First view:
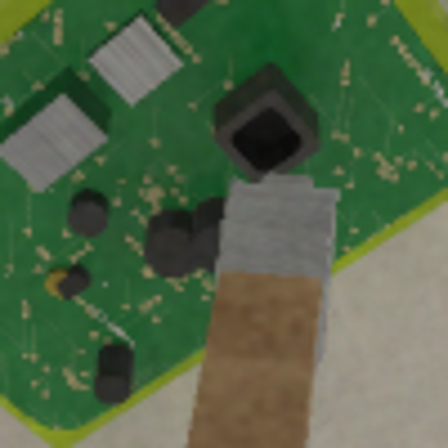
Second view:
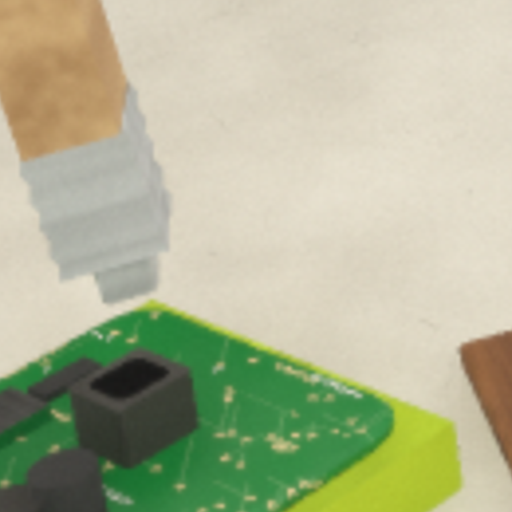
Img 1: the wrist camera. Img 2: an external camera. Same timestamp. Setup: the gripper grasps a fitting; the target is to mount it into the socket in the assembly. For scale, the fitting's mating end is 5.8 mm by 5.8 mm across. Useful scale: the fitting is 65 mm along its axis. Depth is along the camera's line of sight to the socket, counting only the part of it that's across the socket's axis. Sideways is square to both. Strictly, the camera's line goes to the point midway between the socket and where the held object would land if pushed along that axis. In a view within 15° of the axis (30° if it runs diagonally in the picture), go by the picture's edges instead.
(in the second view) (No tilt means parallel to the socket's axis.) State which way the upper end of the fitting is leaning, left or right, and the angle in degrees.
Left, 7 degrees
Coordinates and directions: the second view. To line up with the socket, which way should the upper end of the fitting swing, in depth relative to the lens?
Away from the lens
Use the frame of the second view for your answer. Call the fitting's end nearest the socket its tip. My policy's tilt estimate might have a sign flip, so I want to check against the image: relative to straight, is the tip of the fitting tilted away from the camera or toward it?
The tip is tilted away from the camera.
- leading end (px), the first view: (287, 195)
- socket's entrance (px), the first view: (266, 141)
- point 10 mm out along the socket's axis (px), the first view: (269, 188)
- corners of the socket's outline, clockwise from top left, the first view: (225, 137), (272, 103), (307, 145), (262, 177)
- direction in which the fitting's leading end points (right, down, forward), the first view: [0.12, -0.75, 0.65]
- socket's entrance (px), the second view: (129, 378)
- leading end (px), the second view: (132, 284)
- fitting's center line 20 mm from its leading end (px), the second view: (76, 120)
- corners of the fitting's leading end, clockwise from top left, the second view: (105, 277), (161, 260), (159, 291), (102, 308)
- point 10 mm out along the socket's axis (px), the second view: (114, 292)
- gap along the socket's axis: 10.8 mm
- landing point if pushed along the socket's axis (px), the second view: (148, 377)
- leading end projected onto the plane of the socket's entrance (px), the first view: (283, 145)
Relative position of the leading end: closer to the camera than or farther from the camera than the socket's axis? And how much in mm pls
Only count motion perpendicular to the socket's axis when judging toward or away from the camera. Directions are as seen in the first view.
0.6 mm farther
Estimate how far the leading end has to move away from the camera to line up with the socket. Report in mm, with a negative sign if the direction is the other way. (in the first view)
-0.6
